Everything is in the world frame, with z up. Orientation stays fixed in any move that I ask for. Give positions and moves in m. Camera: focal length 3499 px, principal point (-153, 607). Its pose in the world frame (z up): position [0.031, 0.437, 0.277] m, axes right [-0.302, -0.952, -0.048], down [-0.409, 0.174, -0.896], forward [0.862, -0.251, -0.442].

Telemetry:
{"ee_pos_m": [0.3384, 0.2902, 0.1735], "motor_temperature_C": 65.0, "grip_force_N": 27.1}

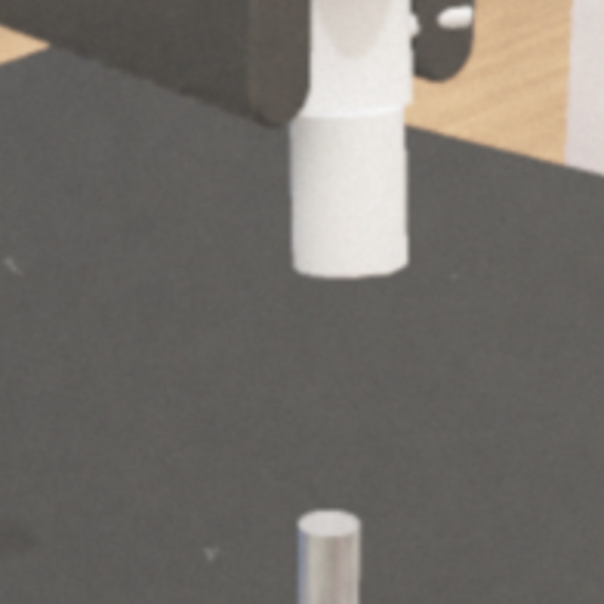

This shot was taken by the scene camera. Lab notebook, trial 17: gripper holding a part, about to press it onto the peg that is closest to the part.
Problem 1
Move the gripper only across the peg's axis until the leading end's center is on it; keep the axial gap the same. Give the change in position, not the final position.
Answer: [0.0038, 0.0002, 0.0000]
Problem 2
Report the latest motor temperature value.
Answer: 65.0 C
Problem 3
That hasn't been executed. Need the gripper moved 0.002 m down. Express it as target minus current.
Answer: [0.0000, 0.0000, -0.0020]
